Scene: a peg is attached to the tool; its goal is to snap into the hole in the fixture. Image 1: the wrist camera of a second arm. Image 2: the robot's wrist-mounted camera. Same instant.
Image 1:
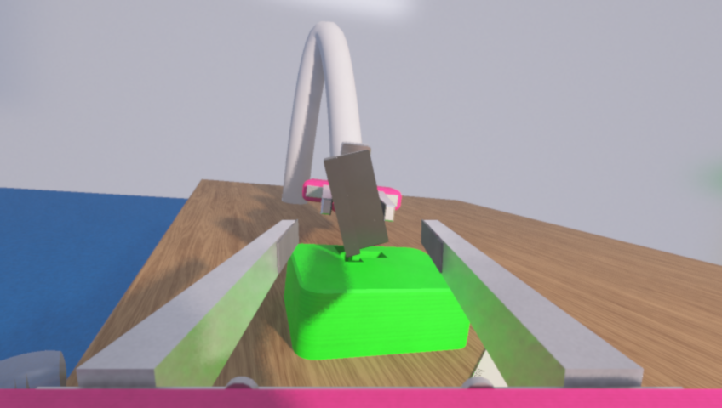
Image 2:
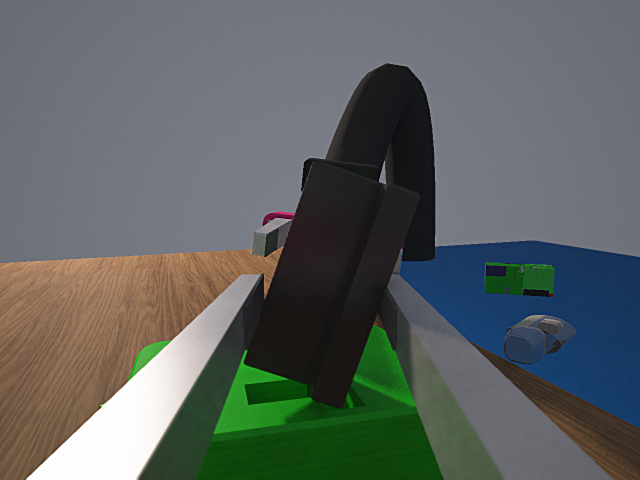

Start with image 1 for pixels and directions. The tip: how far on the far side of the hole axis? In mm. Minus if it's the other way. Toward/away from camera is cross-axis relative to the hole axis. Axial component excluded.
3
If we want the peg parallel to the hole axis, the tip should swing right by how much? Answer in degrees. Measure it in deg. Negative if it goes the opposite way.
-19.4
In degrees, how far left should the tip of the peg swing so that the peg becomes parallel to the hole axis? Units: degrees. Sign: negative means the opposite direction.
19.4
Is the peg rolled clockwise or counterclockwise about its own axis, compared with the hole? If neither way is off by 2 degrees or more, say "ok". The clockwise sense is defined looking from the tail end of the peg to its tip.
clockwise
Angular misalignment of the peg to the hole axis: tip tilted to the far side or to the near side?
far side
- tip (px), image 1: (366, 245)
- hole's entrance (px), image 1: (362, 254)
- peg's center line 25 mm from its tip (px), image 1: (359, 215)
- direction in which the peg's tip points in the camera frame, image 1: [0.22, 0.96, 0.18]
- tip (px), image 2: (291, 373)
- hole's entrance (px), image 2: (298, 388)
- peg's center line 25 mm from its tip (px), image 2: (314, 308)
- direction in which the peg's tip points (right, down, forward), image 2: [-0.33, 0.94, 0.07]
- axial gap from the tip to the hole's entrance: 7 mm
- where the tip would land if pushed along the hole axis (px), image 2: (291, 391)
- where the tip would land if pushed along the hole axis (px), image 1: (365, 253)
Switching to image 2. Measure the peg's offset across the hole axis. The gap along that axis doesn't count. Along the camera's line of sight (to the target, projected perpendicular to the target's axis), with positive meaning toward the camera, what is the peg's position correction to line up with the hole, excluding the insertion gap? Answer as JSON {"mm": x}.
{"mm": -3}
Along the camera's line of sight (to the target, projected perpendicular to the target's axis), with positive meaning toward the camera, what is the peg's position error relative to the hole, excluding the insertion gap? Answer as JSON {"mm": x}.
{"mm": 3}
